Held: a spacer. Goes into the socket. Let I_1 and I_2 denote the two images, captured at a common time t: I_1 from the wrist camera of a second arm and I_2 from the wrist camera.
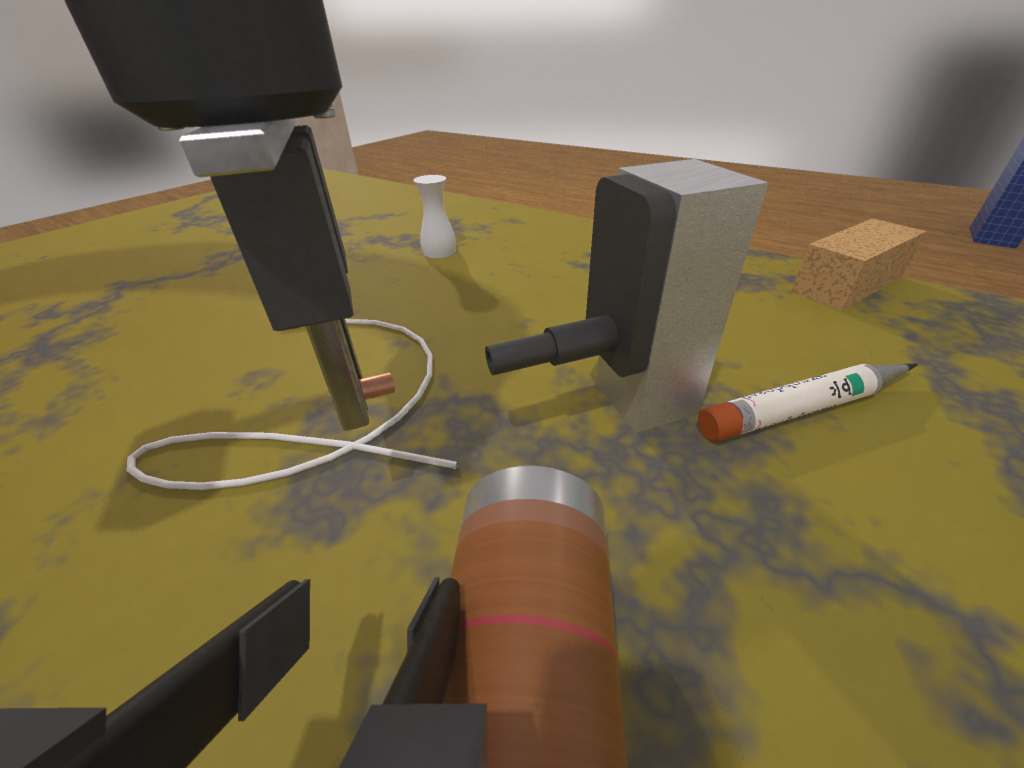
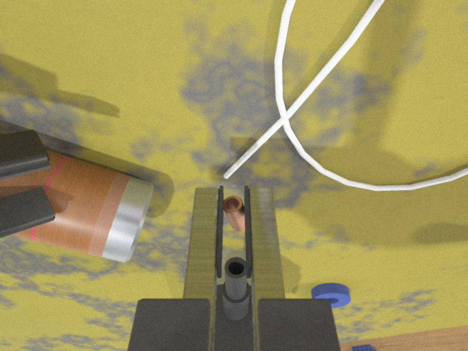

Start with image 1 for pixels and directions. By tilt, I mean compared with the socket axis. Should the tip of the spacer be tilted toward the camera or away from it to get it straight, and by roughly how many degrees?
Toward the camera, 13.6°
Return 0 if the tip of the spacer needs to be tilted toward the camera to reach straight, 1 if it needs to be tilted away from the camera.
0
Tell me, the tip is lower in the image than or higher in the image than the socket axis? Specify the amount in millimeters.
higher, 0.3 mm
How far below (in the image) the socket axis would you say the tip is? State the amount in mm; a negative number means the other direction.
-0.3
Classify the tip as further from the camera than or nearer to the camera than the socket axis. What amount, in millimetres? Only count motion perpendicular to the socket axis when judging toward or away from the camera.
further, 1.6 mm
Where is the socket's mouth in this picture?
(489, 360)
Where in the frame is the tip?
(391, 382)
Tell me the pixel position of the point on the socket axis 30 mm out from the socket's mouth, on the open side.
(413, 378)
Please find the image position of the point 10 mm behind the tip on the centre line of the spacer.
(364, 389)
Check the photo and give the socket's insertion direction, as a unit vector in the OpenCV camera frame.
[0.94, -0.23, 0.26]
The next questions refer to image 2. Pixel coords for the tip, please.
(240, 223)
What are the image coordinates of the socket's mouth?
(236, 267)
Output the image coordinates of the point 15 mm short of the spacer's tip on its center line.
(232, 204)
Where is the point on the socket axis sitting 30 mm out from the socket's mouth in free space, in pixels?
(236, 235)
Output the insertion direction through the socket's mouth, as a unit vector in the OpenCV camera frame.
[0.00, 0.69, 0.72]
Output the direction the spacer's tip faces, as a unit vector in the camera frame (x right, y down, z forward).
[0.21, 0.59, 0.78]
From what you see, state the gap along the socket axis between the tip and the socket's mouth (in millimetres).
38.5 mm
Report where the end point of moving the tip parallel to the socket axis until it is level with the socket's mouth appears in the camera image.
(239, 266)
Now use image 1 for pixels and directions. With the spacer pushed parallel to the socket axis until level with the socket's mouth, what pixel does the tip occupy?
(488, 360)
